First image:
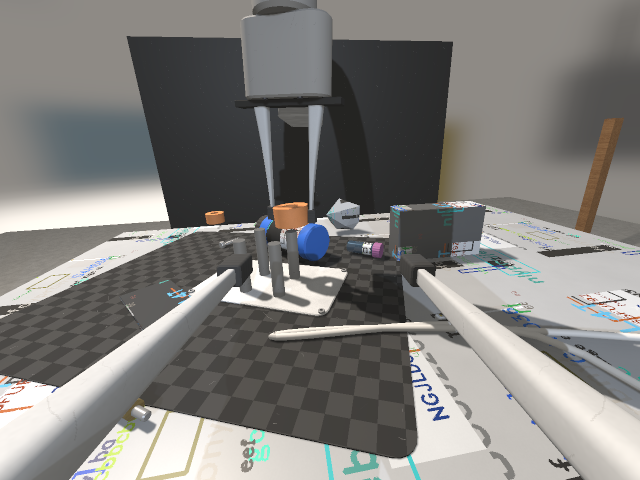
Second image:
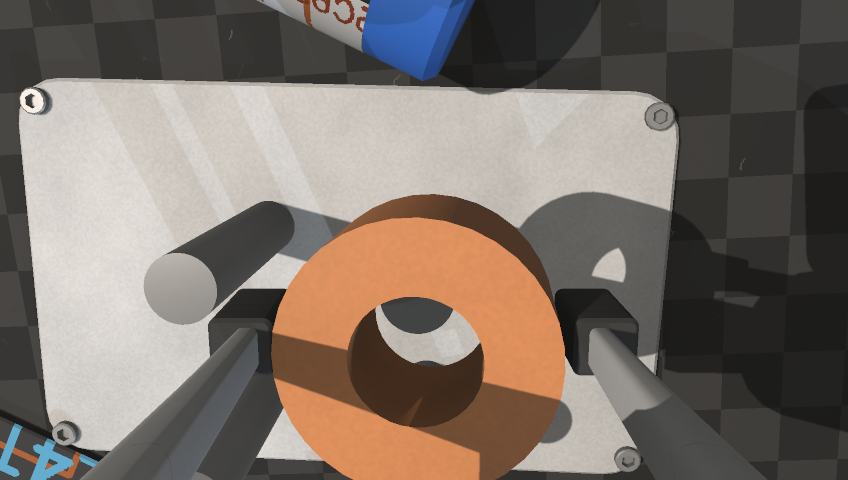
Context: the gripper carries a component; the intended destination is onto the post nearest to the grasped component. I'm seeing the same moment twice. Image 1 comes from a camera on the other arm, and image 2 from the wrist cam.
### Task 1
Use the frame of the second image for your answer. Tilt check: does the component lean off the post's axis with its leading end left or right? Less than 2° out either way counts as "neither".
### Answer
right
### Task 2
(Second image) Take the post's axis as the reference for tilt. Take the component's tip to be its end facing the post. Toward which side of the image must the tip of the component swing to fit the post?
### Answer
Left
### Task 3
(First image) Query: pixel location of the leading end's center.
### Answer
(292, 224)
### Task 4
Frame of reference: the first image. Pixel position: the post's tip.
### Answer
(291, 231)
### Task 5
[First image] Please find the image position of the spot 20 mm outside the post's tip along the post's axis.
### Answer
(289, 213)
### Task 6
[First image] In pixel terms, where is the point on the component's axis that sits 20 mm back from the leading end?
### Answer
(290, 206)
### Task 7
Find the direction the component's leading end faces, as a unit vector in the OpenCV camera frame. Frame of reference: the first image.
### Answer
[0.09, 0.95, 0.30]
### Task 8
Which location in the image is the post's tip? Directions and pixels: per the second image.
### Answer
(417, 298)
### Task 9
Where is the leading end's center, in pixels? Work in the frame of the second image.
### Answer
(431, 313)
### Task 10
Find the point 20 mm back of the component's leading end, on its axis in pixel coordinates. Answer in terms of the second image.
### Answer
(415, 362)
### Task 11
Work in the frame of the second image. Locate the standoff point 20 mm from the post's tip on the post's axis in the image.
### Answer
(408, 340)
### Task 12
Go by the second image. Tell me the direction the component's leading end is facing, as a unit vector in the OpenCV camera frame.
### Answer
[0.11, -0.20, 0.97]
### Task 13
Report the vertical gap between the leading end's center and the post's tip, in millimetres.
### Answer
8 mm
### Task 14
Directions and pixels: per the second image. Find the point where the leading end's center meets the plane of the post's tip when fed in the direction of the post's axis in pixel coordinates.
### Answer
(433, 298)
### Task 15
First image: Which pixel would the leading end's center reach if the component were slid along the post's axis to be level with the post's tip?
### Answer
(293, 231)
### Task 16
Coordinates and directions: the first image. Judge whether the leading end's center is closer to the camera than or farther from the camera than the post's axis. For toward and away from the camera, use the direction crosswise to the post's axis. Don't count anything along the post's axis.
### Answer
closer
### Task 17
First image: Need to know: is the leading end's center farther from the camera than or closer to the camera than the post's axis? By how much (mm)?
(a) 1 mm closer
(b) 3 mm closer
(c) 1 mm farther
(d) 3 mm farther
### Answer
a
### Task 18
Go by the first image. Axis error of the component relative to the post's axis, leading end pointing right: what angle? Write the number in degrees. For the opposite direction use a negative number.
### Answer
3
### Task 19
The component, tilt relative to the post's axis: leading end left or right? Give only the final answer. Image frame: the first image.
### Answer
right
